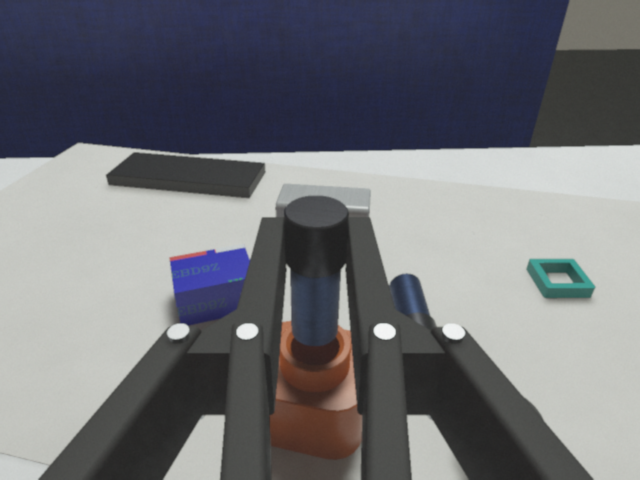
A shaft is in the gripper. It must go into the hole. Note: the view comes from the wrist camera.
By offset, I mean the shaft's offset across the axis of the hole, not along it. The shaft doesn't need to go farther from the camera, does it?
Yes, it does.

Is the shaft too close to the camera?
Yes.
